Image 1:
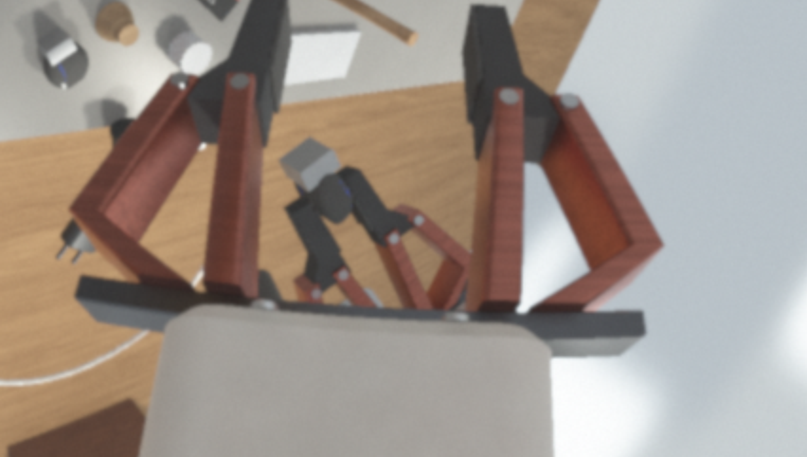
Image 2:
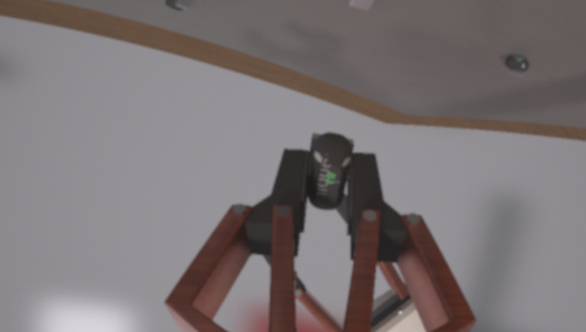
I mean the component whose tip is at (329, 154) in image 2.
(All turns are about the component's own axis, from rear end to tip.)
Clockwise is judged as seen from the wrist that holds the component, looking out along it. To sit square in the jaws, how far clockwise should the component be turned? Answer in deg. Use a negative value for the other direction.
-6

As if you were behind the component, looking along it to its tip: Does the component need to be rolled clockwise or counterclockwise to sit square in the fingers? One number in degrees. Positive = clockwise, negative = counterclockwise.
-6

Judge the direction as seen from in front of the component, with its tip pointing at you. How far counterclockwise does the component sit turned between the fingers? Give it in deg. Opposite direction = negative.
6
